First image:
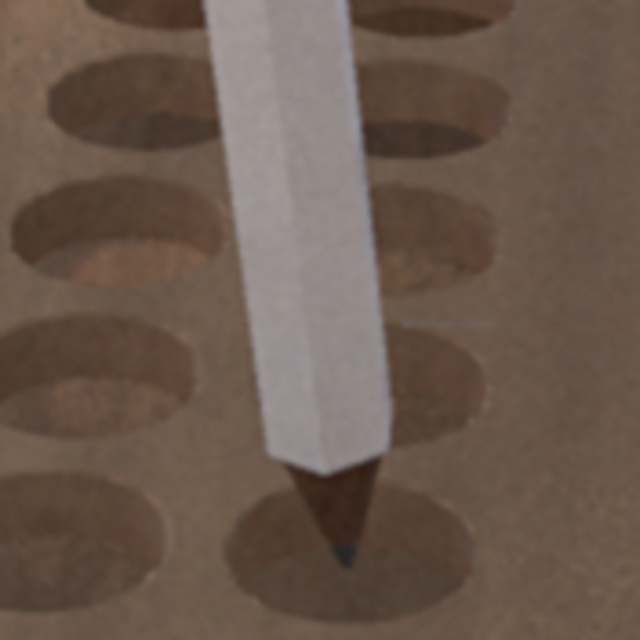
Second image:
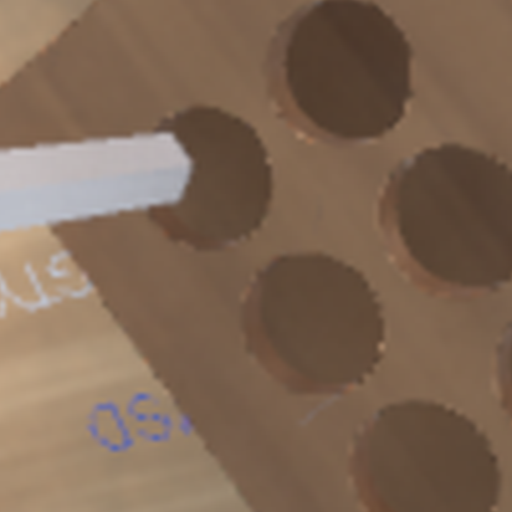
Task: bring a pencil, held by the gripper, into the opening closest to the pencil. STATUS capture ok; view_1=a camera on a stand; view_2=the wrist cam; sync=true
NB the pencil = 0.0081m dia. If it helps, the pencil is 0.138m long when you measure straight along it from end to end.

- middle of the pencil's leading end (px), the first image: (346, 564)
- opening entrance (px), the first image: (351, 548)
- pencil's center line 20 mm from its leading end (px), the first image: (312, 291)
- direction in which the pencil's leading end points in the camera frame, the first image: [0.08, 0.74, 0.67]
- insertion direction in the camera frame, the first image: [-0.01, 0.77, 0.63]
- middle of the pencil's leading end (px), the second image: (192, 163)
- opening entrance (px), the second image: (203, 179)
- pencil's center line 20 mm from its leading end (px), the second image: (116, 174)
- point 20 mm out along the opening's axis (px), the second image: (122, 209)
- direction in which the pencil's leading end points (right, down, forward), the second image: [0.55, -0.06, 0.83]
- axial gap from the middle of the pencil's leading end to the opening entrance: 0 mm
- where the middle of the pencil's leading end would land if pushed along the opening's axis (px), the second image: (193, 163)
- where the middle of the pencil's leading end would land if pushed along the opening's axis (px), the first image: (347, 567)
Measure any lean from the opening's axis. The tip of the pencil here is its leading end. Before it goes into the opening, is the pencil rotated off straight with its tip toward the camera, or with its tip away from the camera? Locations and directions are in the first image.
It's rotated with its tip away from the camera.
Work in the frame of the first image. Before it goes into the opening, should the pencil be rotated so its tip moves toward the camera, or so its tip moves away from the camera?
It should be rotated so its tip moves toward the camera.
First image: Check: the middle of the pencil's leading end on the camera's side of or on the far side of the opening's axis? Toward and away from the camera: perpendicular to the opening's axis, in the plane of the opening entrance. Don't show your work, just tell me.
camera's side
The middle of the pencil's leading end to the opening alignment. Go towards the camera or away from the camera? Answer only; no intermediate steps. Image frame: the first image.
away
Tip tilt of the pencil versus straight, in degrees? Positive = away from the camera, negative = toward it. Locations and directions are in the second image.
+3.7°
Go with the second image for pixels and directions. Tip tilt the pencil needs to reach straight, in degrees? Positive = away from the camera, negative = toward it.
-3.7°
